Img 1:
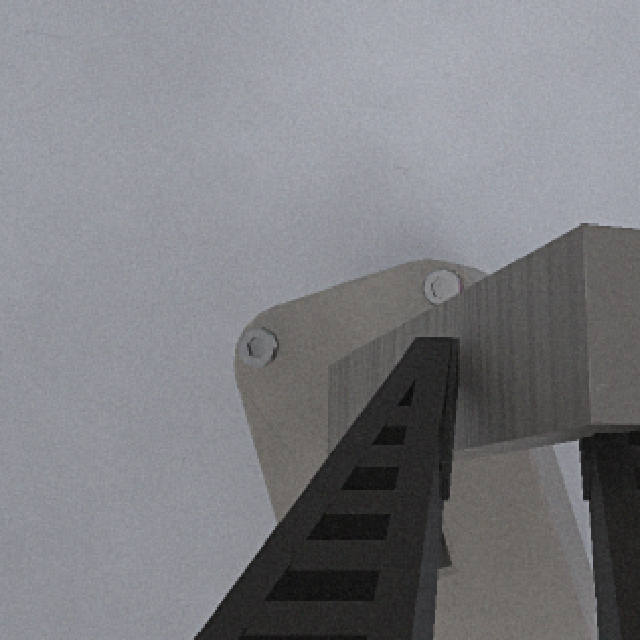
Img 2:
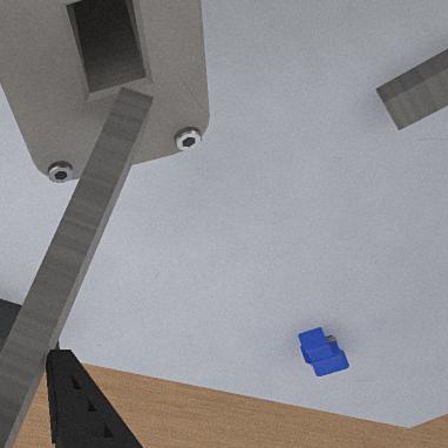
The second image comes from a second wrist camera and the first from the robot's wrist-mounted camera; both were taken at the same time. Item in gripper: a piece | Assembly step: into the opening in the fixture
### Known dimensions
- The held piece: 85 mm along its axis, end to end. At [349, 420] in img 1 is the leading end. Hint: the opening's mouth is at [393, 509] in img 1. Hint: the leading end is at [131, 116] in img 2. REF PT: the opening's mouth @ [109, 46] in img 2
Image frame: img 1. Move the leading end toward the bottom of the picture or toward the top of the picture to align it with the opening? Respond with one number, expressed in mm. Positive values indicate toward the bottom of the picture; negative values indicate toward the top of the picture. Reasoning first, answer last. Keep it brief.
Leading end at [349, 420], opening at [393, 509]
Gap along the axis ≈ 4.6 mm
Pushed straight in, it lands at [356, 417]
Its miss has a component of 92.0 px toward the top of the picture
Scale that way ≈ 6.6 px/mm
Offset = 92.0 / 6.6 = 13.9 mm
So: 13.9
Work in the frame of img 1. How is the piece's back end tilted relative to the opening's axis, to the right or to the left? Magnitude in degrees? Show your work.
Leading end at [349, 420]
50 mm back along its center line: [469, 377]
If it were straight, that would be at [249, 475]
The difference has a component of 206.9 px to the right
At about 9.19 px/mm, that's 206.9 / 9.19 = 22.5 mm
Its back end leans asin(22.5 / 50) = 27° that way, so its leading end points to the left
So: Right, 27°
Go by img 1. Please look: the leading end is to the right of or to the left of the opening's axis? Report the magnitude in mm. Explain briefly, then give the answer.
Leading end at [349, 420], opening at [393, 509]
Gap along the axis ≈ 4.6 mm
Pushed straight in, it lands at [356, 417]
Its miss has a component of 38.1 px to the left
Scale that way ≈ 6.43 px/mm
Offset = 38.1 / 6.43 = 5.9 mm
So: Left, 5.9 mm
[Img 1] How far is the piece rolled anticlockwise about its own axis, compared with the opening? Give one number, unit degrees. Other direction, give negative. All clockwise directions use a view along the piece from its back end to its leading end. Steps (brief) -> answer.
Across its leading end, its midline runs from [349, 476] to [350, 365]
Matched to the opening, that would run from [365, 473] to [334, 368]
So it's rolled about 18° clockwise
So: -18
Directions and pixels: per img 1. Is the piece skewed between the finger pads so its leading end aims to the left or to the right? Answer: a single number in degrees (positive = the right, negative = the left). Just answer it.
-23
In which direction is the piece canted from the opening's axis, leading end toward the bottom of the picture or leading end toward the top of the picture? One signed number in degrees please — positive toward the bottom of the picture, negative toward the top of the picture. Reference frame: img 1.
11
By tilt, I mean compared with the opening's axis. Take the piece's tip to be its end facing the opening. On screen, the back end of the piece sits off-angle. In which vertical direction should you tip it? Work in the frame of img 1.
Down
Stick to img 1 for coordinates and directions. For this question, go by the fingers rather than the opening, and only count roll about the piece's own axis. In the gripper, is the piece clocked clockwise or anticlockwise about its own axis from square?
Anticlockwise
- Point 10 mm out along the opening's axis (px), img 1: [381, 523]
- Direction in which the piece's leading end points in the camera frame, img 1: [-0.40, 0.26, 0.88]
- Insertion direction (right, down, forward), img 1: [0.06, 0.07, 1.00]
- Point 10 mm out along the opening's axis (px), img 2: [116, 79]
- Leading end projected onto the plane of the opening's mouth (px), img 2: [128, 101]
